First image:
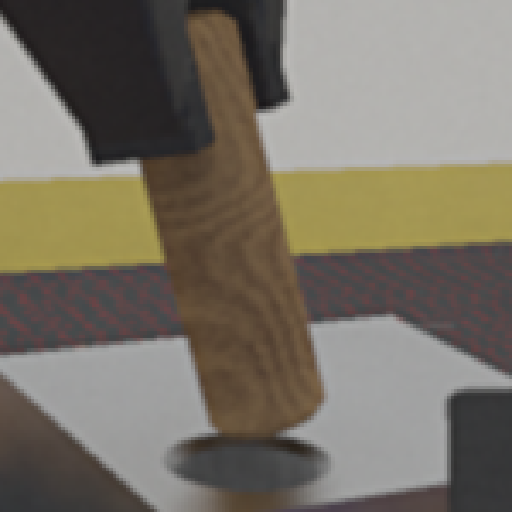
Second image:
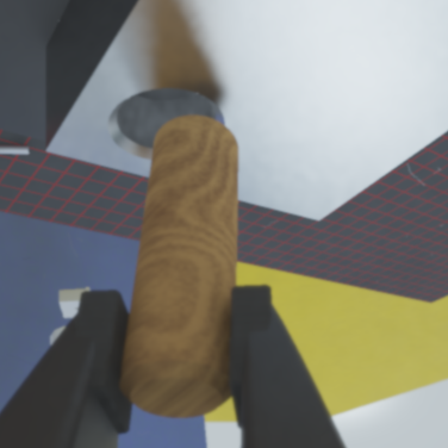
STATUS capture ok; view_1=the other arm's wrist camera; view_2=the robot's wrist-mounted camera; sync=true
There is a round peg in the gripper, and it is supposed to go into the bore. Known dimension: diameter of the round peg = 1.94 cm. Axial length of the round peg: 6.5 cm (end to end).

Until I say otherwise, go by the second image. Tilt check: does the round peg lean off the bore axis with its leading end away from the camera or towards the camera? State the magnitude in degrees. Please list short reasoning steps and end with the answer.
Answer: If it were straight, the round peg would be seen about 54° from end-on
It's seen about 41° from end-on
Its back end leans 54 - 41 = 13° towards the camera, so its leading end points away from the camera
Answer: away, 13 deg
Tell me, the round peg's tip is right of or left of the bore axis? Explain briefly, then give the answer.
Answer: Leading end at (197, 143), bore at (167, 127)
Gap along the axis ≈ 4.9 mm
Pushed straight in, it lands at (195, 126)
Its miss has a component of 27.8 px right
Scale that way ≈ 4.31 px/mm
Offset = 27.8 / 4.31 = 6.5 mm
Answer: right
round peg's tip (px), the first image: (270, 420)
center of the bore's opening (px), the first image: (248, 460)
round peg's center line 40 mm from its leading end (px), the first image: (209, 182)
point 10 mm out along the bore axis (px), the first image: (250, 401)
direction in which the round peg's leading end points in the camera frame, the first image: [0.20, 0.92, 0.33]
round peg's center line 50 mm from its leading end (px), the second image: (182, 325)
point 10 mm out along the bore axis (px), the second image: (170, 163)
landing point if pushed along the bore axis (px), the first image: (269, 448)
